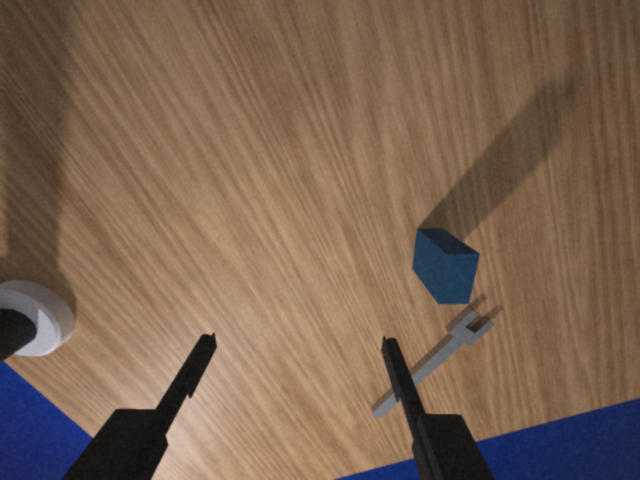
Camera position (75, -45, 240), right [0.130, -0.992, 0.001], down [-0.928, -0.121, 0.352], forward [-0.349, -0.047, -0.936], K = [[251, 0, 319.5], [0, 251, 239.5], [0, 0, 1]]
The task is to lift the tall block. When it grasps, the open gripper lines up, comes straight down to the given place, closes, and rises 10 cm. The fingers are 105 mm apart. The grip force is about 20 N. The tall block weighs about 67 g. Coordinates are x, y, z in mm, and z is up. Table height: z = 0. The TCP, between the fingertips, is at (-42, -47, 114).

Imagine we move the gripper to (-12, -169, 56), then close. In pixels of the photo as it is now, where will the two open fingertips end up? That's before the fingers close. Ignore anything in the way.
(390, 275) and (516, 278)

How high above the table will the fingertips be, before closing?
56 mm

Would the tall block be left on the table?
No

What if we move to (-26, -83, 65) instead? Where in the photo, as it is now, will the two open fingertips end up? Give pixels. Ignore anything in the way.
(285, 283) and (416, 286)

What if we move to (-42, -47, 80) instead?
(233, 307) and (371, 310)
